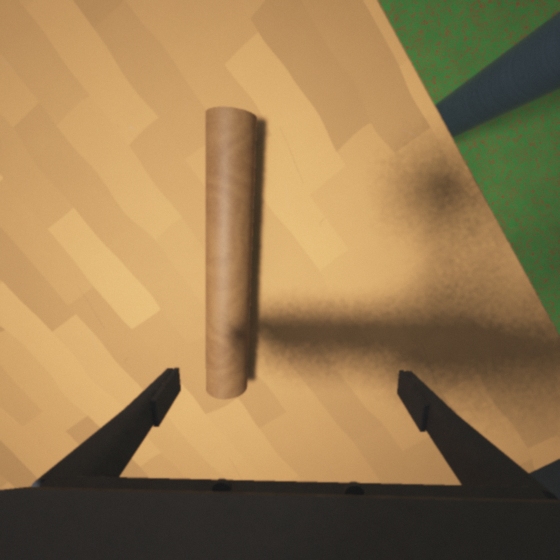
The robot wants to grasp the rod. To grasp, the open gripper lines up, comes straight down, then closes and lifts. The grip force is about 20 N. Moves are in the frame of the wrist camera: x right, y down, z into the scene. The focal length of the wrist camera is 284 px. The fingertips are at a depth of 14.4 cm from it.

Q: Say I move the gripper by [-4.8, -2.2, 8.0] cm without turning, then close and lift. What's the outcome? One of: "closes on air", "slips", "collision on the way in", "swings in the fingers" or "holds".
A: holds
